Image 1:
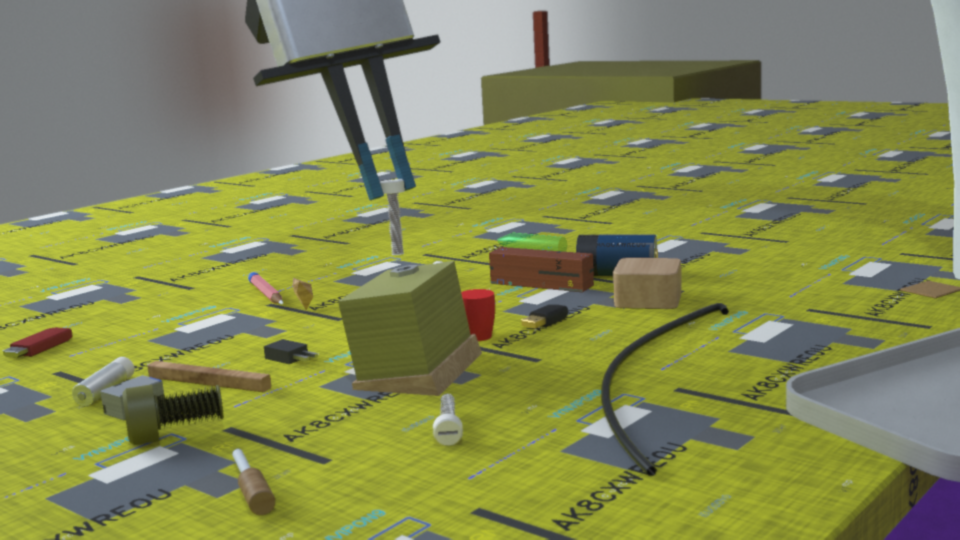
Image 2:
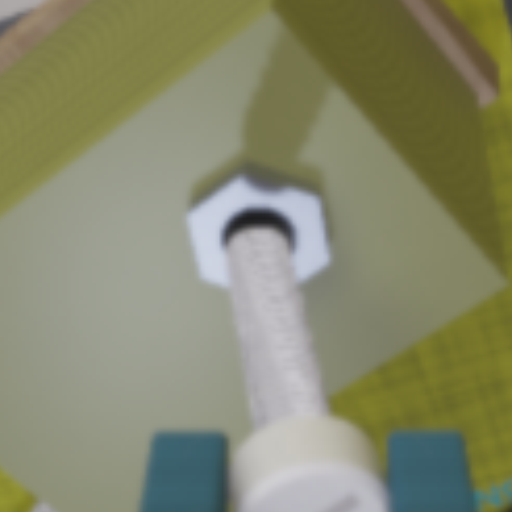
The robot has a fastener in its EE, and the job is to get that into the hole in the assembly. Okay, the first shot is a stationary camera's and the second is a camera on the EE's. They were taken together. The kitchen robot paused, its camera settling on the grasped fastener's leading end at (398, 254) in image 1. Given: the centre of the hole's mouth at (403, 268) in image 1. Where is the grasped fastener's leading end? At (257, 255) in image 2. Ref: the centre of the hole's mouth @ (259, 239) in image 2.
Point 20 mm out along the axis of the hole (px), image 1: (396, 237)
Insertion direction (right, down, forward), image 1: [0.21, 0.96, 0.19]
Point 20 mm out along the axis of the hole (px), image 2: (255, 336)
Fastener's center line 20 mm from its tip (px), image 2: (279, 359)
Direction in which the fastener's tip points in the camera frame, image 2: [-0.14, -0.67, 0.73]
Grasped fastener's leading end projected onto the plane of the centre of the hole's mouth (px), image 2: (259, 213)
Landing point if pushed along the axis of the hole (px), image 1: (401, 268)
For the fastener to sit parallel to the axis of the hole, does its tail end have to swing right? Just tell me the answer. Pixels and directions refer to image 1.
No
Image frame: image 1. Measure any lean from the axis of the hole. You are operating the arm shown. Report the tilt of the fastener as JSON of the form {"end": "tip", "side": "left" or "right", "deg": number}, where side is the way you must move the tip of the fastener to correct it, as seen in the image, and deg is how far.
{"end": "tip", "side": "right", "deg": 7}
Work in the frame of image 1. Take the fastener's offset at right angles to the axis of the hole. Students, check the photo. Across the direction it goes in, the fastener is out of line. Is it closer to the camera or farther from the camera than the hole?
Farther
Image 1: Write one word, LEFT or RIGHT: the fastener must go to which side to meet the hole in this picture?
RIGHT
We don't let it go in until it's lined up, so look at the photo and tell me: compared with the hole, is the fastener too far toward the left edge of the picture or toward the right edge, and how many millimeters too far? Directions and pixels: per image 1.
Toward the left edge, 1.5 mm
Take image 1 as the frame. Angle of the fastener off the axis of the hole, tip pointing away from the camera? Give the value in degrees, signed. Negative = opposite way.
-3
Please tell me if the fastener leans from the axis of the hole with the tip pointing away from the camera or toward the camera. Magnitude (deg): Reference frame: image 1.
3° toward
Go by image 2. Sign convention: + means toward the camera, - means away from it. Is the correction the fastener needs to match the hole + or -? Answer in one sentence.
The correction is -.
